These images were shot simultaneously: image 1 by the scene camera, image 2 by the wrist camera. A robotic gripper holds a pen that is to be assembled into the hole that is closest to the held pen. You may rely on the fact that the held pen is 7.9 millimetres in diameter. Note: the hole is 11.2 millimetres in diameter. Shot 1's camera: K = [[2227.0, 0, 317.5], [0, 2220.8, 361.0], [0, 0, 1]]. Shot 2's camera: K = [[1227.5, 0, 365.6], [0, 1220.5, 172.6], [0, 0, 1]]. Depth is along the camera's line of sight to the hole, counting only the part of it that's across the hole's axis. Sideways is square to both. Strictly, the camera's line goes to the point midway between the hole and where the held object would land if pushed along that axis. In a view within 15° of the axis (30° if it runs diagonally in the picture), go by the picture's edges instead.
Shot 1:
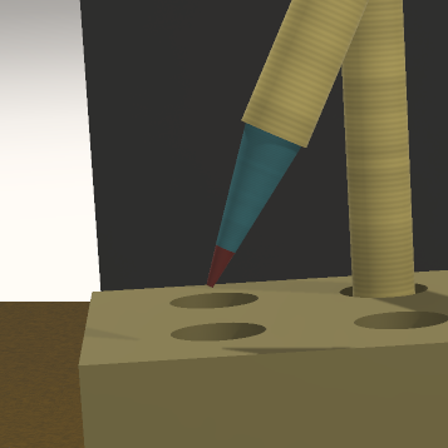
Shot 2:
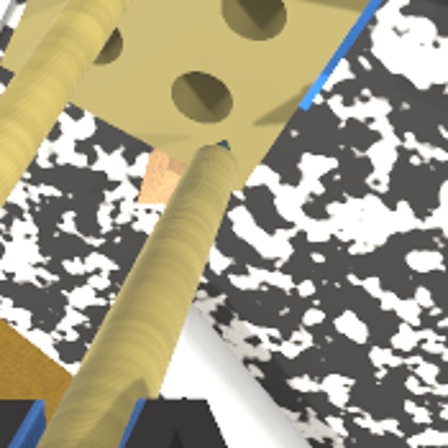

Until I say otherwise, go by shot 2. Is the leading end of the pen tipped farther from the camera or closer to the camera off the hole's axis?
farther

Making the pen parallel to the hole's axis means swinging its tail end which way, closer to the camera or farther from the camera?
farther

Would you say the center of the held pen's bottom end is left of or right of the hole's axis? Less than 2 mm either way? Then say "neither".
right

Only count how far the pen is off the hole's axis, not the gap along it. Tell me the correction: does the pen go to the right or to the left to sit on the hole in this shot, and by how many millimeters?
To the left, 6.9 millimeters

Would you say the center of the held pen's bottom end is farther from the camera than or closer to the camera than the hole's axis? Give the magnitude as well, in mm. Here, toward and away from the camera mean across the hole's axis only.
farther, 1.4 mm

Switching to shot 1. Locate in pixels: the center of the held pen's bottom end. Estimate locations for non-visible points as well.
(209, 286)

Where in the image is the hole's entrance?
(218, 331)

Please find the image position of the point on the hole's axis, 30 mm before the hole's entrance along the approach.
(202, 72)

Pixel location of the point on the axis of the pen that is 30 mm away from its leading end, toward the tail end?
(314, 38)

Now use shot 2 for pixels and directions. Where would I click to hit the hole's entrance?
(201, 98)

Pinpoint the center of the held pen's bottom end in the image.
(225, 142)

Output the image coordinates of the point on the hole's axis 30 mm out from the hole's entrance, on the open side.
(148, 207)

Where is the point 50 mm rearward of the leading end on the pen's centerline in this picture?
(187, 226)

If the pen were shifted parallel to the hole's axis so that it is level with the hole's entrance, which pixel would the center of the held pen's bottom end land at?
(235, 119)

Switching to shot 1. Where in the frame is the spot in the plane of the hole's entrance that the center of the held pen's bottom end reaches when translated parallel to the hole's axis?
(213, 343)
